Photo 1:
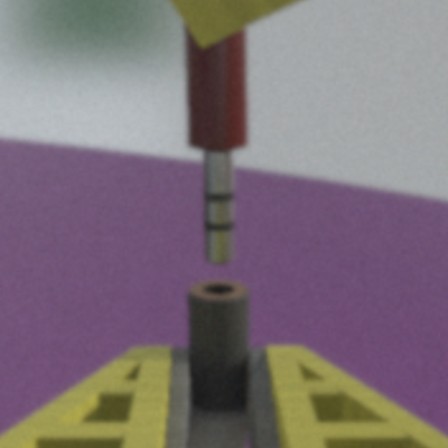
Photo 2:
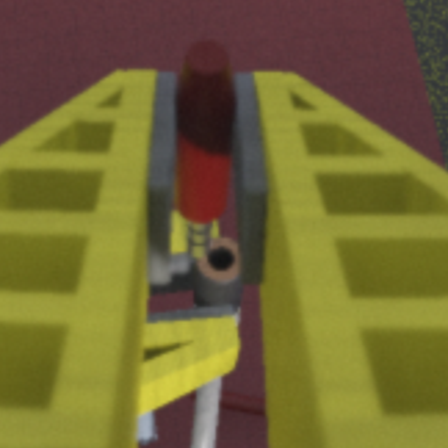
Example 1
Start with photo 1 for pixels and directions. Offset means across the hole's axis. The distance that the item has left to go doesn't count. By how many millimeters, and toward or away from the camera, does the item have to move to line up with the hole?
3.5 mm away from the camera.

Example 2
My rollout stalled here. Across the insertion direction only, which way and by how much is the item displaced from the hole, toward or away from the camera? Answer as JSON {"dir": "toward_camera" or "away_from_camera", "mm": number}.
{"dir": "toward_camera", "mm": 3.5}

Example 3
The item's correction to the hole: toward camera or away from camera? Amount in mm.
Away from camera, 3.5 mm.
